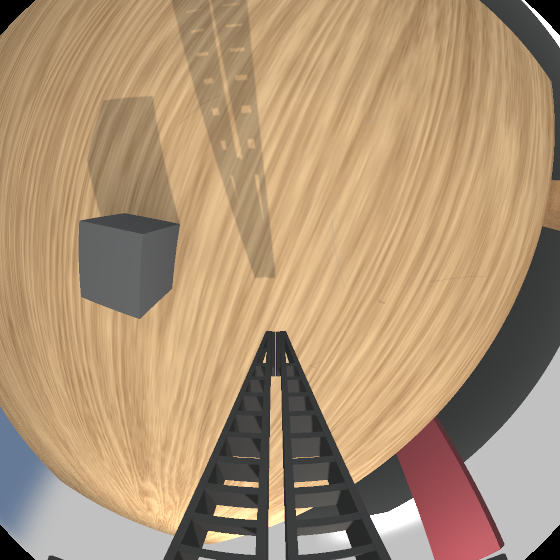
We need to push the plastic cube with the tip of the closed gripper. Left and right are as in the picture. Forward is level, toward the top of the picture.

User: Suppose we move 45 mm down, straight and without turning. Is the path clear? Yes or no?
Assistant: No
